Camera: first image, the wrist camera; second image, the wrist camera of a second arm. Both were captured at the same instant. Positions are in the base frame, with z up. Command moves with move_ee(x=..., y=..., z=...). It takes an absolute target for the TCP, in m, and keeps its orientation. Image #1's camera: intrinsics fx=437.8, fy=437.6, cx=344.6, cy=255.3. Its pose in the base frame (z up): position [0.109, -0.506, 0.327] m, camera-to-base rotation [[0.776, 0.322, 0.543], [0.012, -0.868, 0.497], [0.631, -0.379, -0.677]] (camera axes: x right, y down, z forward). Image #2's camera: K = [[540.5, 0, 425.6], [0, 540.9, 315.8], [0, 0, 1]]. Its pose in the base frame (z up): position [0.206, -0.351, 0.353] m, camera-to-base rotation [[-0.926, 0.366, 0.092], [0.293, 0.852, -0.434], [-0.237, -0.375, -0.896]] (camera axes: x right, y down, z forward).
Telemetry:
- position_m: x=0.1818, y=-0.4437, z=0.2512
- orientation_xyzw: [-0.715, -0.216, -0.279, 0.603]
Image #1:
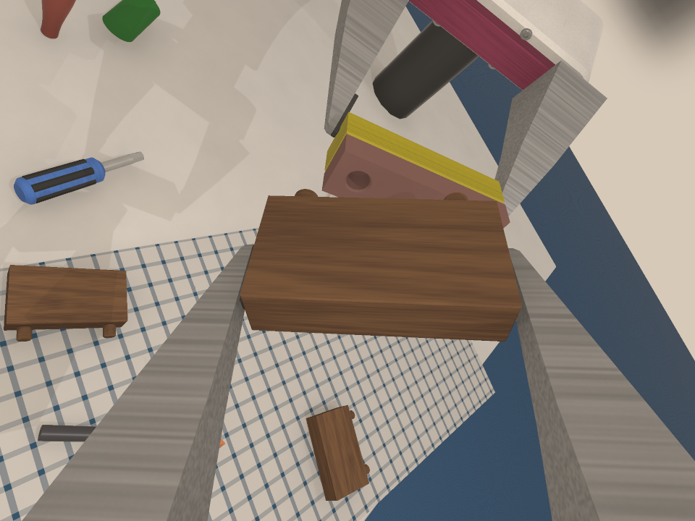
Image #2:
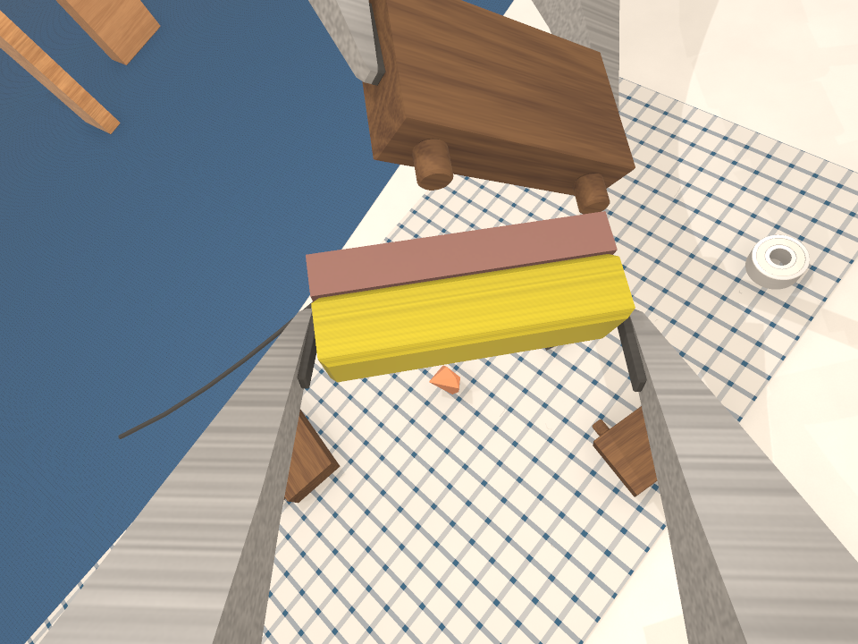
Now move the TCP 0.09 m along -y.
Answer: move_ee(x=0.1818, y=-0.5337, z=0.2512)
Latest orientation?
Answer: [-0.715, -0.216, -0.279, 0.603]
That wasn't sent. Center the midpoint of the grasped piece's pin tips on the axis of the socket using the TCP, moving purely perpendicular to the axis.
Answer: move_ee(x=0.1992, y=-0.4464, z=0.2516)
